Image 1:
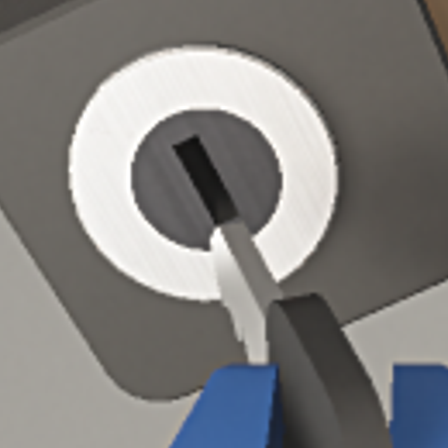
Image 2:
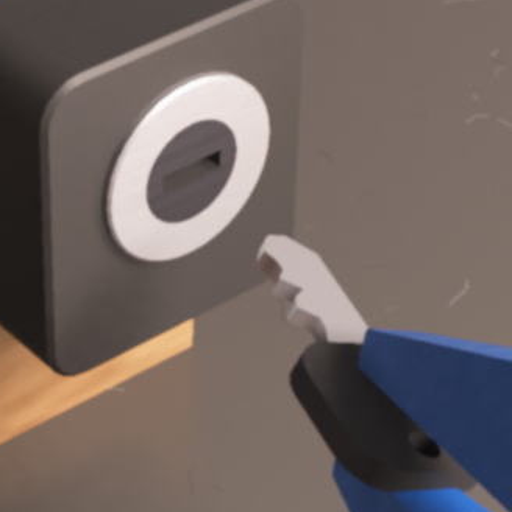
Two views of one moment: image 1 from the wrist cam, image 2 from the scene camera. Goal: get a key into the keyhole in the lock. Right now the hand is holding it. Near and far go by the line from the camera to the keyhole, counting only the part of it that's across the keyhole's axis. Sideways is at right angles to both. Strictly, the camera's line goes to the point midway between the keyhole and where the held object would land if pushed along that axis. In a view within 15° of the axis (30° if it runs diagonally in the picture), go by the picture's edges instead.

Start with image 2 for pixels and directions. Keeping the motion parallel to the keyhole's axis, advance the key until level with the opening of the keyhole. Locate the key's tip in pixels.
(186, 181)
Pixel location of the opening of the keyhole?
(191, 171)
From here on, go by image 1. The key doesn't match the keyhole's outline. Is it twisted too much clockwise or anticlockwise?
clockwise
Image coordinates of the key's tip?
(224, 250)
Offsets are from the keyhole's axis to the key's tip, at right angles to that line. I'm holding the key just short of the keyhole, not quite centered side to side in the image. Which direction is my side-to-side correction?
Leftward.
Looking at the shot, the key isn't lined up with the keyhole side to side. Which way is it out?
Right
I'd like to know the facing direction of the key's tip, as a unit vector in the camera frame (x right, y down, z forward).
[-0.38, -0.63, 0.68]
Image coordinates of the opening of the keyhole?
(207, 181)
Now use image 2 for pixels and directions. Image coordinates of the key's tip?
(272, 242)
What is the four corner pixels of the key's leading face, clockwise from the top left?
(268, 235), (285, 236), (276, 250), (259, 249)
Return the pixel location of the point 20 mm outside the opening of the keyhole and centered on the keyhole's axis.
(297, 246)
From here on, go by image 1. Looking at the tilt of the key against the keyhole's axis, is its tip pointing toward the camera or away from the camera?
Toward
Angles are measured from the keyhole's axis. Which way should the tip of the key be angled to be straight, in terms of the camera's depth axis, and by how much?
Away from the camera, 9°
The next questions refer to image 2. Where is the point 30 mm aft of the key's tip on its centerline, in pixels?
(392, 418)
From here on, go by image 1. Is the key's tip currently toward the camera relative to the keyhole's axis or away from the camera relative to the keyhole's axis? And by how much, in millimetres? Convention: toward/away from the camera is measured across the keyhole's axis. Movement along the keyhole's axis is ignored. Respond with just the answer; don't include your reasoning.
Away, 0.3 mm
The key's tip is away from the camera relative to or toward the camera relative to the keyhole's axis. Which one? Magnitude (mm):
Away, 0.3 mm
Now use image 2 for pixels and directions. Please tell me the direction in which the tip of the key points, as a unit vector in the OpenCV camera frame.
[-0.35, -0.65, 0.67]
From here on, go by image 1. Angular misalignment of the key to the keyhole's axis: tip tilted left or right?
Left
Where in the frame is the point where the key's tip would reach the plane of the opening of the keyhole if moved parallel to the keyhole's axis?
(221, 184)
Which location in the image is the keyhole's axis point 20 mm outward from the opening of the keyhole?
(209, 263)
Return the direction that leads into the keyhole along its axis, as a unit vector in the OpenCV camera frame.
[-0.16, -0.53, 0.83]
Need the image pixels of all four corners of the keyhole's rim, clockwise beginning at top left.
(171, 145), (197, 134), (240, 215), (216, 226)
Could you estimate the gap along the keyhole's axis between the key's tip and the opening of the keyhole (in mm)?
16.5 mm
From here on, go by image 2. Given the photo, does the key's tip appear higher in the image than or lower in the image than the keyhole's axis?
Lower
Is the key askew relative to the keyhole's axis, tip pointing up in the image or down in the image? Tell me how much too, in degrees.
Up, 16°
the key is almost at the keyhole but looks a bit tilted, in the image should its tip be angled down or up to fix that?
its tip should be angled down.
